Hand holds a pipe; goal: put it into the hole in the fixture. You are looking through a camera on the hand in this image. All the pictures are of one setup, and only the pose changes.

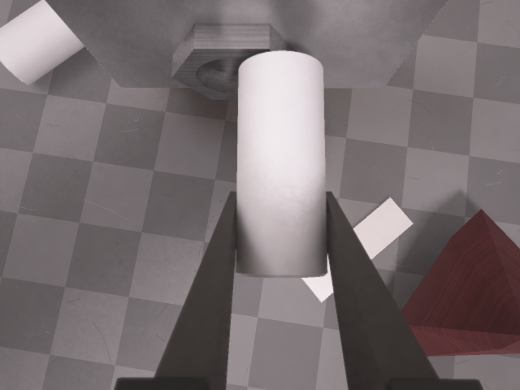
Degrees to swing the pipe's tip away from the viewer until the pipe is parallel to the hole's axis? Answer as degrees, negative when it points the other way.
0
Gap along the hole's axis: 2.9 mm

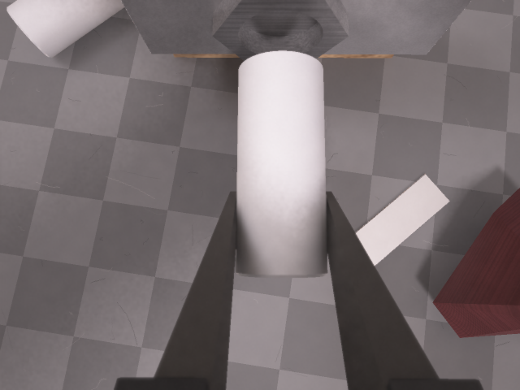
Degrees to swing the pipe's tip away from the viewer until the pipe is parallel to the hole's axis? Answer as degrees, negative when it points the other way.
0
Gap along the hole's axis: 15.6 mm
